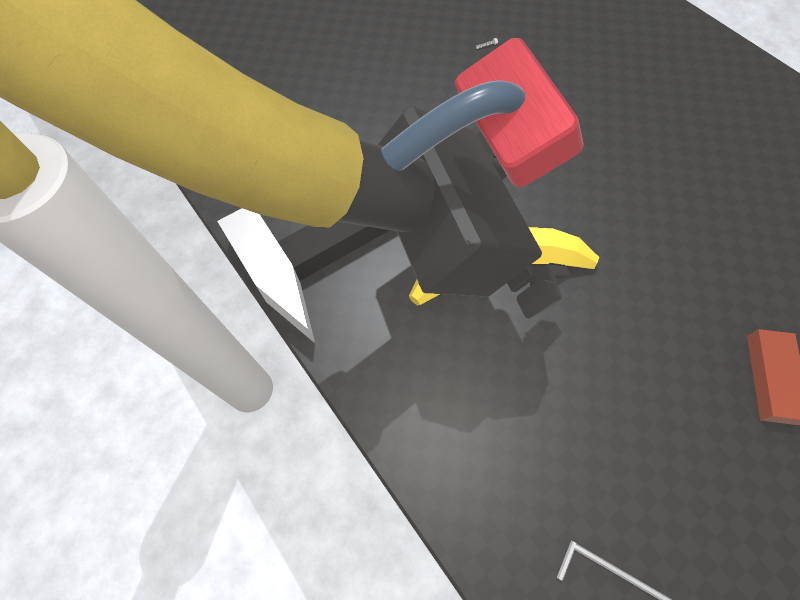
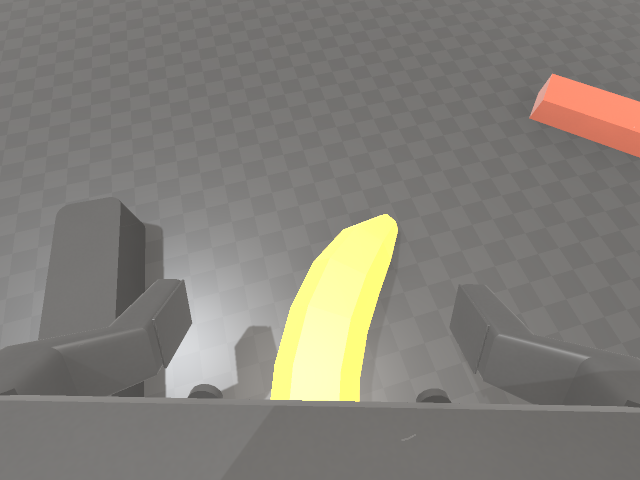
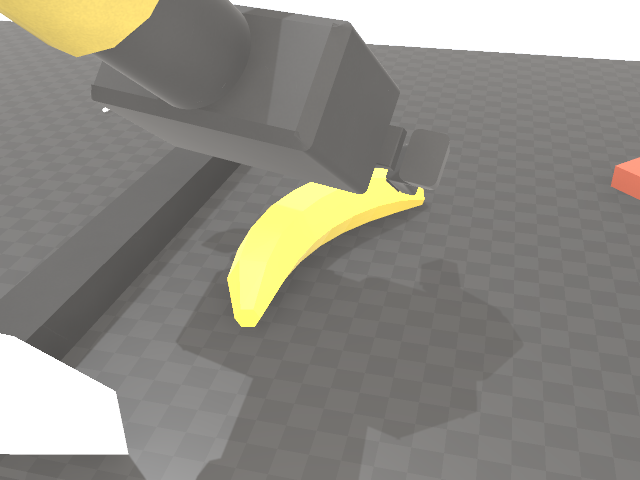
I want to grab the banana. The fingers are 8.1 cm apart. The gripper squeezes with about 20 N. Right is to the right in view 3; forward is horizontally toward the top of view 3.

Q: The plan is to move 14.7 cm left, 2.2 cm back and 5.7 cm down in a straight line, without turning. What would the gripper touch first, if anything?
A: The hammer
